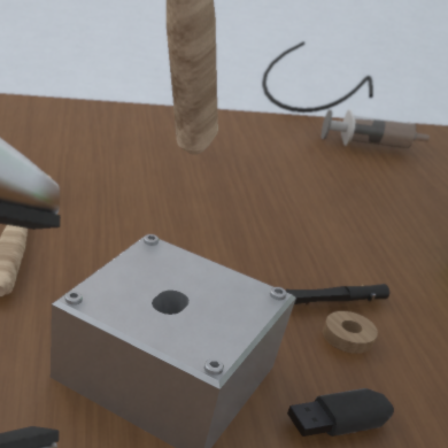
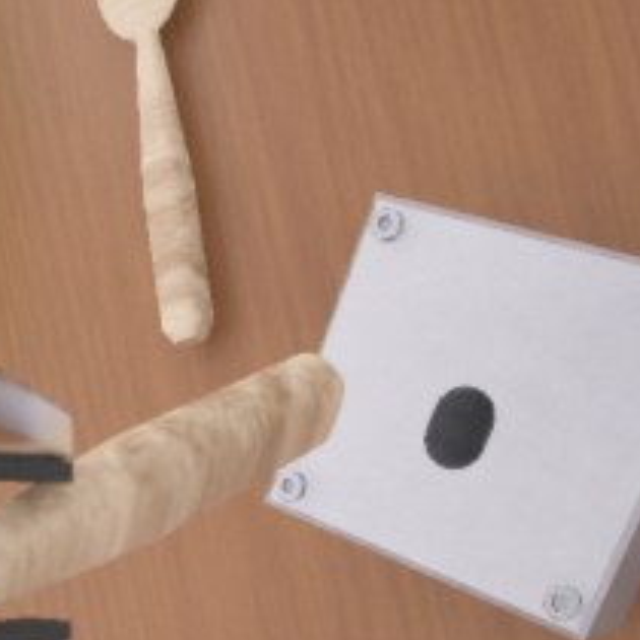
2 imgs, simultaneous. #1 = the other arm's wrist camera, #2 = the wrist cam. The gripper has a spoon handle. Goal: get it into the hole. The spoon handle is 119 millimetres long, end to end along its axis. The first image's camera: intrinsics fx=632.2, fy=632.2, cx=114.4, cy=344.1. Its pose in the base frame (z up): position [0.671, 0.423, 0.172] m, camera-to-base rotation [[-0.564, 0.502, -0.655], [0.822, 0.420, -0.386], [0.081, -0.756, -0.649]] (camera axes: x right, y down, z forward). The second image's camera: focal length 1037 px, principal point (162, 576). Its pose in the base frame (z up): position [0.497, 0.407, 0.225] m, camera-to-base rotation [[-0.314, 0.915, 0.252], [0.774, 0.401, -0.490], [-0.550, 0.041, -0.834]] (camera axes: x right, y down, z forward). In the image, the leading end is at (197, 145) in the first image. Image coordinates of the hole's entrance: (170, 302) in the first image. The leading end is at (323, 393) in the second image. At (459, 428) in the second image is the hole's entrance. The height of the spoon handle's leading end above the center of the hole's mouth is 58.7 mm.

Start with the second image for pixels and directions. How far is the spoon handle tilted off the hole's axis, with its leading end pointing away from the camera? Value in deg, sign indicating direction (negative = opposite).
-3
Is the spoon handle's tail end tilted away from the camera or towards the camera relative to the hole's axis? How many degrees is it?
3° away
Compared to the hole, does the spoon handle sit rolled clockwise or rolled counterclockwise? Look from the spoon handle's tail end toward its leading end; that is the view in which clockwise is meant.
clockwise
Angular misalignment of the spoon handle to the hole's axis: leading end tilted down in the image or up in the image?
up
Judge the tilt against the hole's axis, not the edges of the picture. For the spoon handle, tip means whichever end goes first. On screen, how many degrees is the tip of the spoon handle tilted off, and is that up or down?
23°, up
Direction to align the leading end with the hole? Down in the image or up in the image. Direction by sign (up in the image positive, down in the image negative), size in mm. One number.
0
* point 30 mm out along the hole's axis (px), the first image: (183, 229)
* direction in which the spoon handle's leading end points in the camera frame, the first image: [0.16, 0.51, 0.85]
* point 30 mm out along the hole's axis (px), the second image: (399, 413)
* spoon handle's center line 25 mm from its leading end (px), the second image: (210, 451)
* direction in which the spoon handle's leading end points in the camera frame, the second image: [0.64, -0.39, 0.66]
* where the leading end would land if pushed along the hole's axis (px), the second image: (459, 428)
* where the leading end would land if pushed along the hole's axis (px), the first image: (170, 302)
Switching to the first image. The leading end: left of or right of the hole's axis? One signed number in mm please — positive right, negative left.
0
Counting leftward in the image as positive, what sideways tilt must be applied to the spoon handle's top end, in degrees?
-10°
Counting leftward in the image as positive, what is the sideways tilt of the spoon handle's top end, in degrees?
10°
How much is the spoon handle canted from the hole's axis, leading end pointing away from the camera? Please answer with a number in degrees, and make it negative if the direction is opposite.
21
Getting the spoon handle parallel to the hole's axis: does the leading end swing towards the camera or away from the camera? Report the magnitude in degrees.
21° towards
